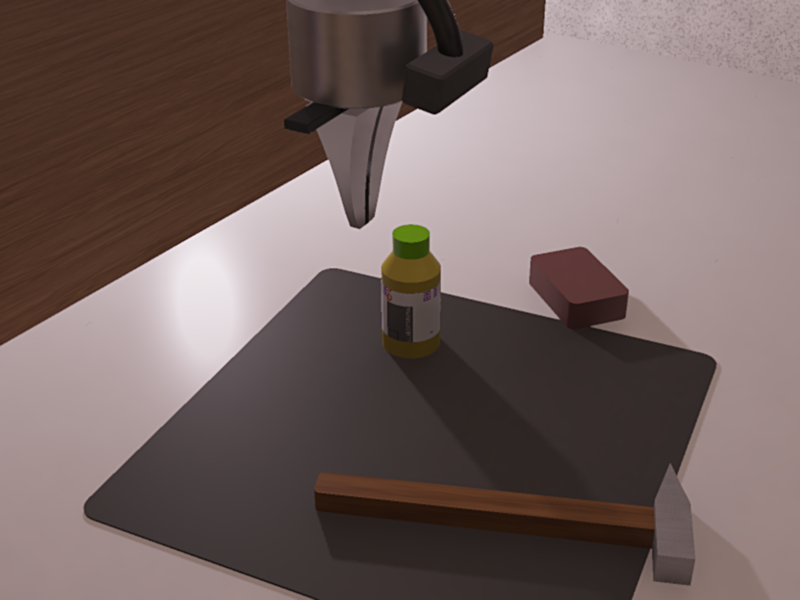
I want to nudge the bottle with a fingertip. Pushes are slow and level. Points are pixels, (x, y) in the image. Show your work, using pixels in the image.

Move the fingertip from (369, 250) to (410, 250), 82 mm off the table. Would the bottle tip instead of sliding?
Center of mass: (411, 296)
The push is 82 mm up, and the edge of the base is 22 mm past the center of mass.
Tipping takes table friction over about 0.3, and most tables have more.
Answer: Yes
